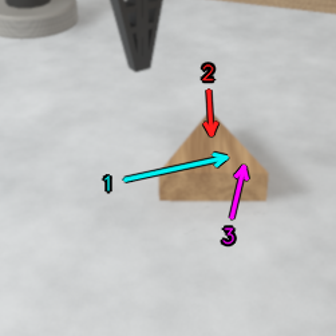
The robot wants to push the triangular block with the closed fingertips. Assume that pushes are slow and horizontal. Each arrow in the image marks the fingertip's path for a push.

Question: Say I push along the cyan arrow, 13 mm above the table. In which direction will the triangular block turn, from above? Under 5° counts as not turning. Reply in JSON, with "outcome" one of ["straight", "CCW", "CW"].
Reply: {"outcome": "CCW"}
